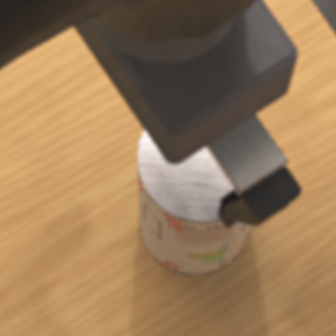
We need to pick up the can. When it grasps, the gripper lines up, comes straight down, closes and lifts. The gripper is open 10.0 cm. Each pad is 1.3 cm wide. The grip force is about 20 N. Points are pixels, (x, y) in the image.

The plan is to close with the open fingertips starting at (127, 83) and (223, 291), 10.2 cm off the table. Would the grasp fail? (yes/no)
no
